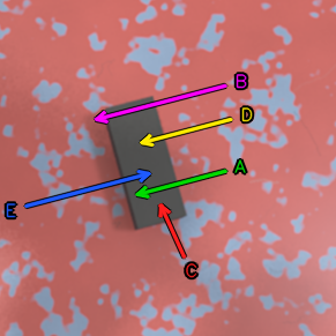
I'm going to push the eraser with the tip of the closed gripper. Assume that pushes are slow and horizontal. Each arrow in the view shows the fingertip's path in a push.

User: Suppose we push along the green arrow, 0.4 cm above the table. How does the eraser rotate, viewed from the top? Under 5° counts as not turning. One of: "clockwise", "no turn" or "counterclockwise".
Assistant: clockwise
